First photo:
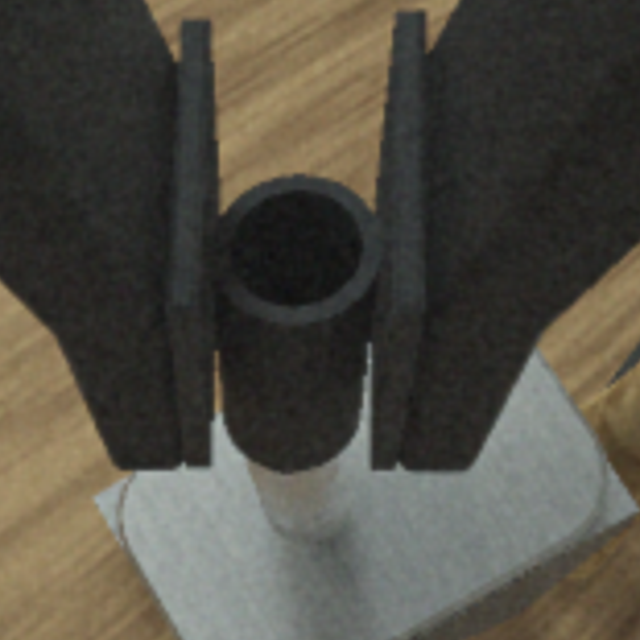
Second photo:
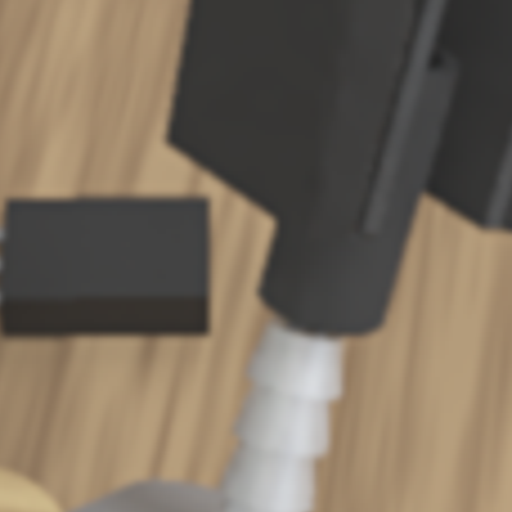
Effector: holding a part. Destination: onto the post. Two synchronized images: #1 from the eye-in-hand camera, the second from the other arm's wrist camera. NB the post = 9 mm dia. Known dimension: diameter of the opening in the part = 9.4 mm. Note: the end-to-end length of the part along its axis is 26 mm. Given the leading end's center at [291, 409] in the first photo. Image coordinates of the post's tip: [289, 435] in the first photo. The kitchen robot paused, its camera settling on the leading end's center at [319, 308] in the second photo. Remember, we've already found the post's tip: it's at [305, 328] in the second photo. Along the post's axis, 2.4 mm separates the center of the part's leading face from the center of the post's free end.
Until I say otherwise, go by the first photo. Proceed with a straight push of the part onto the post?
Not yet. Swing the part's back end 7.1° to the left and 6.7° nearer to the camera, pivoting on its leading end. Shift the part 1 mm to the left and 1 mm nearer to the camera. Then push it straight on.
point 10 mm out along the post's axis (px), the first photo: [279, 399]
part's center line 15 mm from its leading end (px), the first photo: [293, 322]
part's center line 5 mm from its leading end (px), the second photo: [333, 259]
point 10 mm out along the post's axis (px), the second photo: [330, 225]
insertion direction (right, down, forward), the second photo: [-0.19, 0.95, 0.23]
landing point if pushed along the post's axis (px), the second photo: [313, 333]
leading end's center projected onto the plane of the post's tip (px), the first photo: [293, 418]
